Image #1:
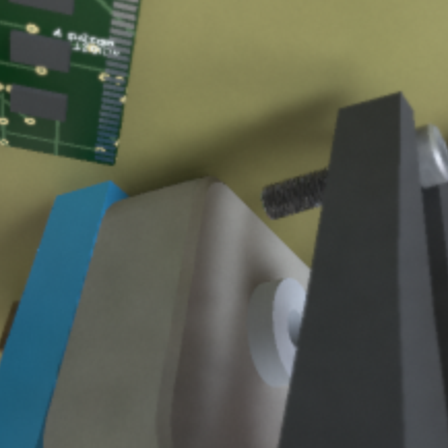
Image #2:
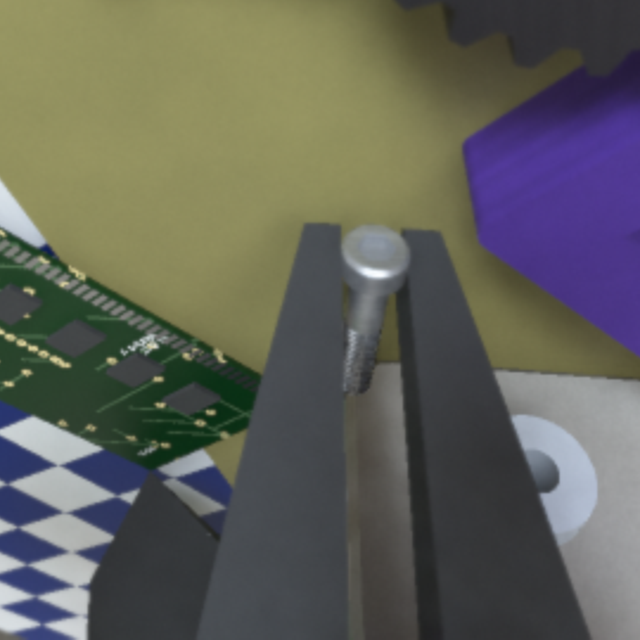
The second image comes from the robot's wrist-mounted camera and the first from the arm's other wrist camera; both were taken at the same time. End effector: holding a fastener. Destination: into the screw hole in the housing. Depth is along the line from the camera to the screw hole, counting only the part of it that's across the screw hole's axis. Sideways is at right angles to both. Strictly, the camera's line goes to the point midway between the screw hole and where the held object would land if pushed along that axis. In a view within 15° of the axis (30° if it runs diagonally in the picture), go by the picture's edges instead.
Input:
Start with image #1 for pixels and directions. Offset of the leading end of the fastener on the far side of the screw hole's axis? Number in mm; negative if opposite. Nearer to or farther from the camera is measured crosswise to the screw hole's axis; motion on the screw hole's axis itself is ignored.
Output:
-21.9
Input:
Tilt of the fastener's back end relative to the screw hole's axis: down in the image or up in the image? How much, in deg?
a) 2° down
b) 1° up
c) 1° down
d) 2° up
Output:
d
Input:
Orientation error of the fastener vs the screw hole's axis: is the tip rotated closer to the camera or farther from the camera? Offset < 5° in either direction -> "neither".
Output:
neither
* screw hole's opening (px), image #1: (296, 328)
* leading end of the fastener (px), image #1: (268, 203)
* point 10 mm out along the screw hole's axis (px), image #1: (343, 320)
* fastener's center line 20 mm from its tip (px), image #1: (375, 170)
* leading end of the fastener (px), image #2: (352, 379)
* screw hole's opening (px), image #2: (537, 470)
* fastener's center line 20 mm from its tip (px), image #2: (366, 300)
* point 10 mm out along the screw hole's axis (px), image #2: (553, 441)
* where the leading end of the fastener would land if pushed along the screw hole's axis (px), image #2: (346, 411)
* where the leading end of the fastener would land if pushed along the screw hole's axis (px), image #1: (219, 215)
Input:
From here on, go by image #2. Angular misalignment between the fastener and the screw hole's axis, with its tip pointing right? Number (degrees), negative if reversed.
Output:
1
